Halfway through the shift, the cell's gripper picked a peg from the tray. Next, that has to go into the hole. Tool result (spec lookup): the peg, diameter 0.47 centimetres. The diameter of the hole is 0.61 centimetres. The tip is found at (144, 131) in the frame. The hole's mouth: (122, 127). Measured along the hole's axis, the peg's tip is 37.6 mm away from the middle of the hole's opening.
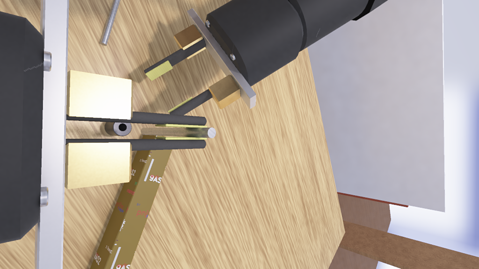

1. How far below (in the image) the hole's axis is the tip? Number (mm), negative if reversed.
2.6

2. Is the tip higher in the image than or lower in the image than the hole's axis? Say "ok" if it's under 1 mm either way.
lower
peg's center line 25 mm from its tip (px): (163, 131)
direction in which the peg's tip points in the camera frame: [-0.71, -0.02, 0.71]
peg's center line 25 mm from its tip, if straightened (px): (163, 131)
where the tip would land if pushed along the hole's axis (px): (122, 130)
